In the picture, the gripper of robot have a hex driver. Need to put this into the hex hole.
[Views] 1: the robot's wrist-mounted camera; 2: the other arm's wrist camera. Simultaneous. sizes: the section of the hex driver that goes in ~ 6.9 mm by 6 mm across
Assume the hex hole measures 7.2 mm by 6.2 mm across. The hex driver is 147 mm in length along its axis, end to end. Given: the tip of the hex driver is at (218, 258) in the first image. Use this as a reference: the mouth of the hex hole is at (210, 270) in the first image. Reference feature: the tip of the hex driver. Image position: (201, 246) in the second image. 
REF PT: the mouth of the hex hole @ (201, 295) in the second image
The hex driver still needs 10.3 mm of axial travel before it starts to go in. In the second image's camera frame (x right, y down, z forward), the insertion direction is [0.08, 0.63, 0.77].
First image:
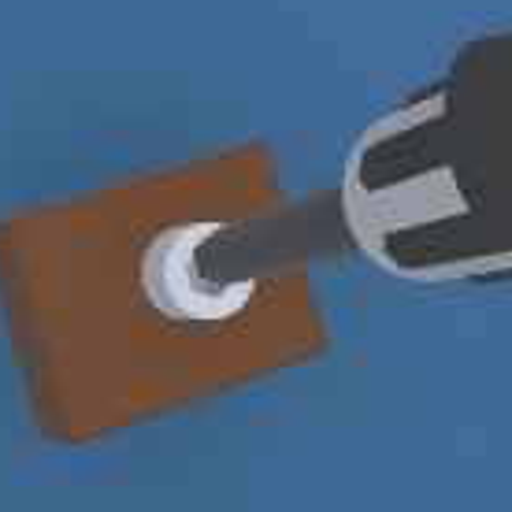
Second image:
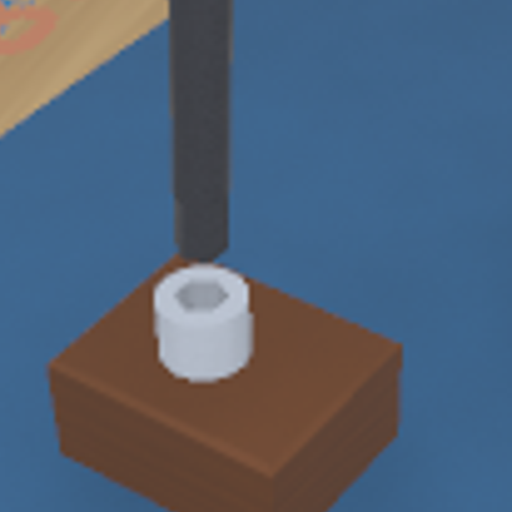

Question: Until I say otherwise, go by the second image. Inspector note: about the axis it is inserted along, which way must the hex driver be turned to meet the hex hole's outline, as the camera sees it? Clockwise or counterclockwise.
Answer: counterclockwise
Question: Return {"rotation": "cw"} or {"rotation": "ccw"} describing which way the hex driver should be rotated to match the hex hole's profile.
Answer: {"rotation": "ccw"}
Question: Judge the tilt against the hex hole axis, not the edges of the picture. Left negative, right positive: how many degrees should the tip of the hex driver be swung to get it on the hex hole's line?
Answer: 3°
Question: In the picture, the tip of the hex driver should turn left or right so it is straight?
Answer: right
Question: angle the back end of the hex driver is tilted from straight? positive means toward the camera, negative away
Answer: +8°
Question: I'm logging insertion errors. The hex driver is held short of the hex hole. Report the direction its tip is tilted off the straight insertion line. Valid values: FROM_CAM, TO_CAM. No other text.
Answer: FROM_CAM
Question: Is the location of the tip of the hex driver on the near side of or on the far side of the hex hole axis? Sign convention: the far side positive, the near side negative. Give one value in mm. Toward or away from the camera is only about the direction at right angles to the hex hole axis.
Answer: -3
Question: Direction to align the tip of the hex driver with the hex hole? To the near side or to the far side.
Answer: far side
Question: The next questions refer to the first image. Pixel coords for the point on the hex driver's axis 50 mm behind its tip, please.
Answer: (327, 224)
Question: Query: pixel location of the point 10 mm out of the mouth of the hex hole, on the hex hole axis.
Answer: (239, 268)
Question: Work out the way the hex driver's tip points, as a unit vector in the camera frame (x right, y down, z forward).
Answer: [-0.28, 0.16, 0.95]
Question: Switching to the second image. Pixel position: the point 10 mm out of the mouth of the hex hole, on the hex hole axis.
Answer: (196, 234)
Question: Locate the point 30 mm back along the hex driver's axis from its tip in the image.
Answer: (200, 58)
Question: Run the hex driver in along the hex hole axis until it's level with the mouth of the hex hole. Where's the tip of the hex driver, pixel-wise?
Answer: (205, 310)
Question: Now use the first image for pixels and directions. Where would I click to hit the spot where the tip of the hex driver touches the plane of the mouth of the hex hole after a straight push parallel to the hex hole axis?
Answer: (190, 260)
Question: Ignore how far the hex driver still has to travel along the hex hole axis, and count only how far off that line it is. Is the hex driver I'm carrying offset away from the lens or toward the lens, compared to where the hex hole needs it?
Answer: It's offset toward the lens.
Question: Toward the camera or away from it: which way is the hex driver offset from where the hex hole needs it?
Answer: Toward
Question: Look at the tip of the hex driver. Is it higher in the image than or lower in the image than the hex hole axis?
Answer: higher
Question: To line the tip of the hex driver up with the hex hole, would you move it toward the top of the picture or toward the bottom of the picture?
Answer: down
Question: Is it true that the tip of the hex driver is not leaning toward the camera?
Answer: Yes
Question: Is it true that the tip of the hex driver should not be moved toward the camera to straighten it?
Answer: No
